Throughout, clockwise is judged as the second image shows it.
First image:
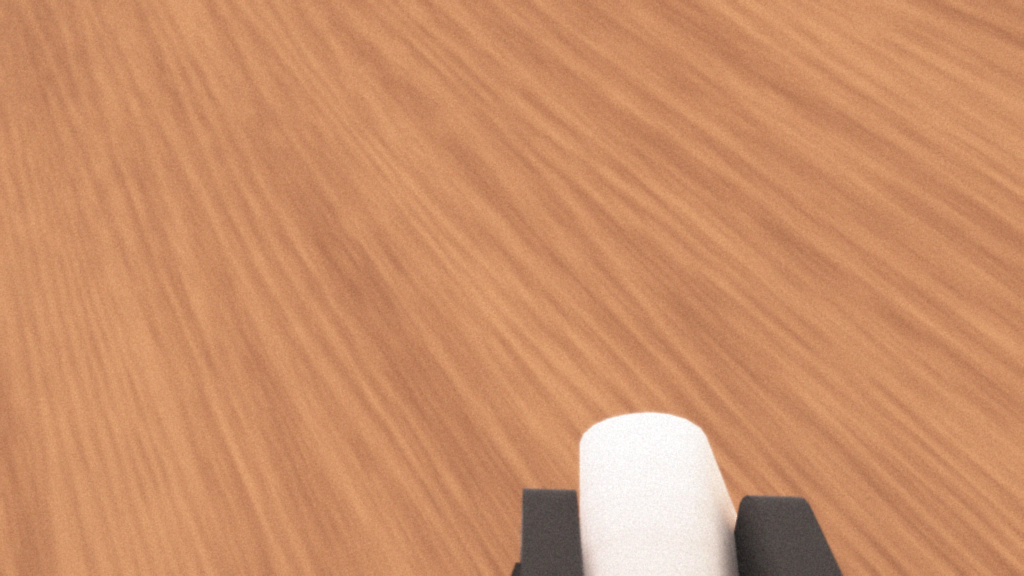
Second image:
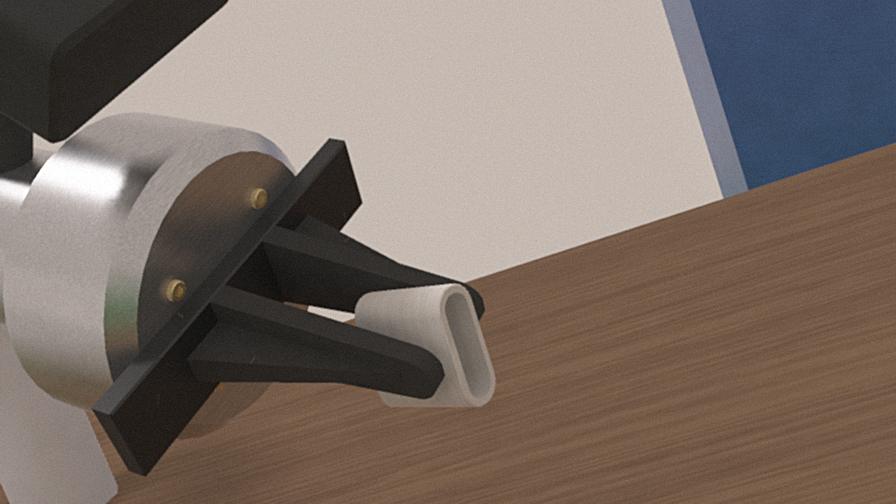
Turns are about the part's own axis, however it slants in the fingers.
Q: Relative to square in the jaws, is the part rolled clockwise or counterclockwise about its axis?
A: clockwise

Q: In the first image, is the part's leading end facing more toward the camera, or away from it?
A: away
